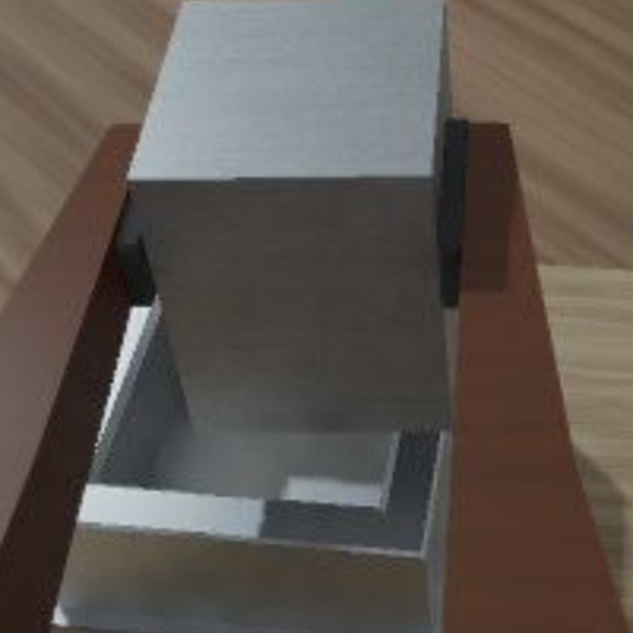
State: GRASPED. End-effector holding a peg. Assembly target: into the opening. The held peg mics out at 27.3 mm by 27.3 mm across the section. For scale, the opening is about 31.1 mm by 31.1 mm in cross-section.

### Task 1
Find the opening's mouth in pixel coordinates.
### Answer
x=267, y=374
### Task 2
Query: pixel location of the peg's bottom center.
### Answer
x=336, y=330
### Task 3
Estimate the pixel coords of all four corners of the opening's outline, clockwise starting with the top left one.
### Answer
x=174, y=267, x=420, y=283, x=377, y=502, x=94, y=477
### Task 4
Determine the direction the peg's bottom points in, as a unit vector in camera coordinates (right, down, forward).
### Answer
[0.06, 0.78, 0.62]
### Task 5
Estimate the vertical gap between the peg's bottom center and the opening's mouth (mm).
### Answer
7.0 mm
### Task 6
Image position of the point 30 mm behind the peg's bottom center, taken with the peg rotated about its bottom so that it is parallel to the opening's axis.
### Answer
x=307, y=127
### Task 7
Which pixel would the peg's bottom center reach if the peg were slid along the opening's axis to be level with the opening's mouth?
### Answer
x=342, y=371
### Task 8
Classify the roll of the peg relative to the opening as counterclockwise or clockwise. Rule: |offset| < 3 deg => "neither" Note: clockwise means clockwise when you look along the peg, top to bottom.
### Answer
counterclockwise
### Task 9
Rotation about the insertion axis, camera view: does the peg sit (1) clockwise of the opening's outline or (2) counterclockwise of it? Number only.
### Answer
2
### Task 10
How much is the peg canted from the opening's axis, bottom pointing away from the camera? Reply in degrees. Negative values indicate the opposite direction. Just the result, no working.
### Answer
0
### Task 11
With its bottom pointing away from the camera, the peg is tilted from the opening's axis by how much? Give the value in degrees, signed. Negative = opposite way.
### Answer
0
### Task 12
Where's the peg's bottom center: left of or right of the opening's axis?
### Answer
right
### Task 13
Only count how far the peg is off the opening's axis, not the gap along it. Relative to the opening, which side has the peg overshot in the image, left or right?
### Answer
Right
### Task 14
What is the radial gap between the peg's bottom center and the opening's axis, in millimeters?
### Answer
8.6 mm
